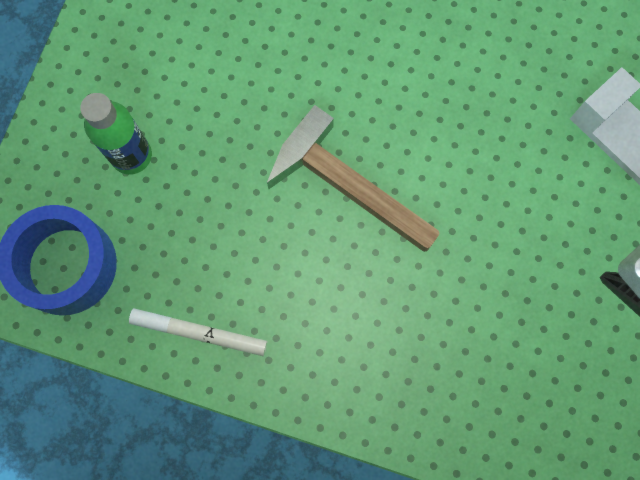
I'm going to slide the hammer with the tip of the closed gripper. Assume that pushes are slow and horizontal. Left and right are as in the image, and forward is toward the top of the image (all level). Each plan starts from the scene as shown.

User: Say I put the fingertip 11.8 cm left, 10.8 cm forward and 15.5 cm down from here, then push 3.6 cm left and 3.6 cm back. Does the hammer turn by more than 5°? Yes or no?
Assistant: Yes

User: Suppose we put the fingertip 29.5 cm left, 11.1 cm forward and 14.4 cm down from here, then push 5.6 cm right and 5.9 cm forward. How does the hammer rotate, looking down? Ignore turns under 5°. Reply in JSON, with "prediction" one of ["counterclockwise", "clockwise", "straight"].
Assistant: {"prediction": "straight"}

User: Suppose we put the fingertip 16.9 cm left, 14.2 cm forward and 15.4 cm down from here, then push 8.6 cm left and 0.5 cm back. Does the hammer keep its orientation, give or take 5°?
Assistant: No.
